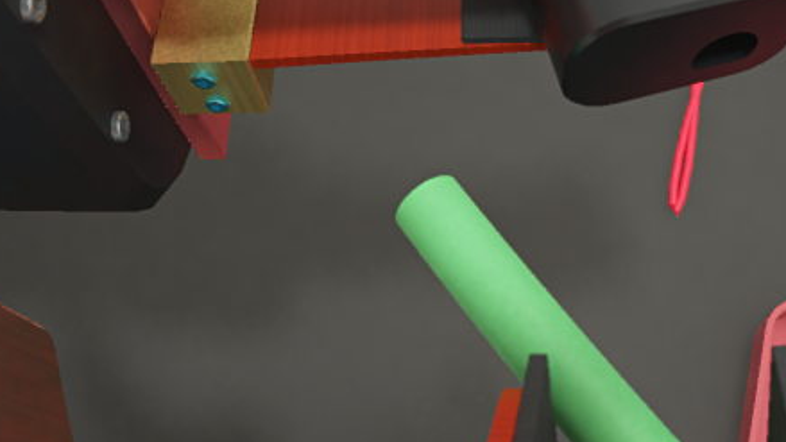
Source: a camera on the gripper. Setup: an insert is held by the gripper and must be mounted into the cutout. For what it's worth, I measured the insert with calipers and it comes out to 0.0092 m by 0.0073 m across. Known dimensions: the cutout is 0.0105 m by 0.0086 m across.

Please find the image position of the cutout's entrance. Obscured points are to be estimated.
(725, 53)
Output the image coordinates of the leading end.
(426, 202)
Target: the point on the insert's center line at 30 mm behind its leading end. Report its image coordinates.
(574, 383)
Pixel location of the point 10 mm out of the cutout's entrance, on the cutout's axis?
(751, 110)
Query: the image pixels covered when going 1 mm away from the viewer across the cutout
3.1
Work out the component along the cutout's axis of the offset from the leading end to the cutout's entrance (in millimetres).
12.2 mm
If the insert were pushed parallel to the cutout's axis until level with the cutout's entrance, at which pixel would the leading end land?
(405, 119)
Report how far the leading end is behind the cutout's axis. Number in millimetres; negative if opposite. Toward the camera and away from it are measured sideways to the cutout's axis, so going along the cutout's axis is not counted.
-13.9
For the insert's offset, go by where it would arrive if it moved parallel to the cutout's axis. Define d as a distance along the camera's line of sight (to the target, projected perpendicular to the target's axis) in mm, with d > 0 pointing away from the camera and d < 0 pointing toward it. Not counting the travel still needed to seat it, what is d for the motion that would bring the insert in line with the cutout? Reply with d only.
13.9
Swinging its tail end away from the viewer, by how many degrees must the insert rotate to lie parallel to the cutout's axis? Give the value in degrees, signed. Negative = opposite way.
+1
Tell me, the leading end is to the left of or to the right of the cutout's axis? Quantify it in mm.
Left, 45.2 mm
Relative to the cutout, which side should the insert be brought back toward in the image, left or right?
Right
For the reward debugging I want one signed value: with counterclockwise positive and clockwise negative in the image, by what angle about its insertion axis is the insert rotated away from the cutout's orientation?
10°
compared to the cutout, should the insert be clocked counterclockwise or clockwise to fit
clockwise
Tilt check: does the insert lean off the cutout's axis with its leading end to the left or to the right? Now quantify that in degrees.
Left, 21 deg
